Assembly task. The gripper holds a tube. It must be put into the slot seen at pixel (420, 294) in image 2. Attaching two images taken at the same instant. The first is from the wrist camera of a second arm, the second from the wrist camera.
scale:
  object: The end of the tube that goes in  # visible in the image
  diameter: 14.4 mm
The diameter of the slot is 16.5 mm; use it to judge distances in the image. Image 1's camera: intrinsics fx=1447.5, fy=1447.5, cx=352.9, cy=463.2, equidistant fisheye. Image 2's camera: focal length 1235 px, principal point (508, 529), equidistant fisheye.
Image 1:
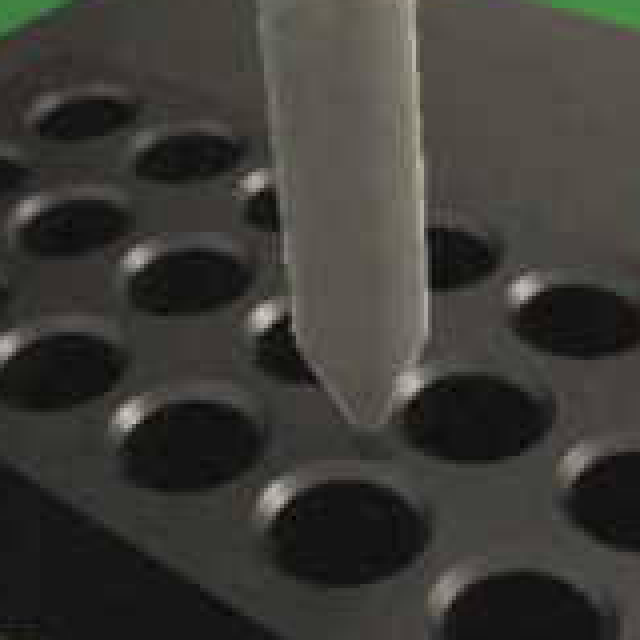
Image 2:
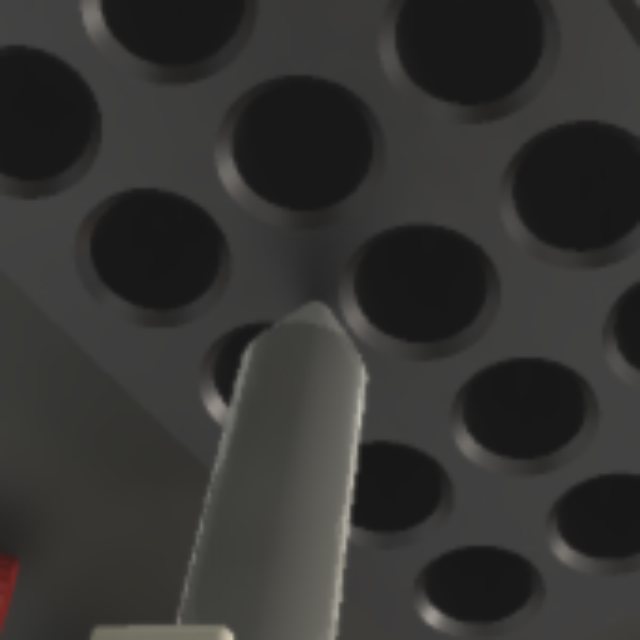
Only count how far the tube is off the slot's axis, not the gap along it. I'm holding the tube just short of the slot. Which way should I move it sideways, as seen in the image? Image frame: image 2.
Right.
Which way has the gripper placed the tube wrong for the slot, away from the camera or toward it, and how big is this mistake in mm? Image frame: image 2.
Away from the camera, 2.8 mm.
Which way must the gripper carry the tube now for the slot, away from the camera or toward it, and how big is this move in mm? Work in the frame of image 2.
Toward the camera, 2.8 mm.
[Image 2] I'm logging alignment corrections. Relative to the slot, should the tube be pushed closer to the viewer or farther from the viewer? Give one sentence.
It should be pushed closer to the viewer.
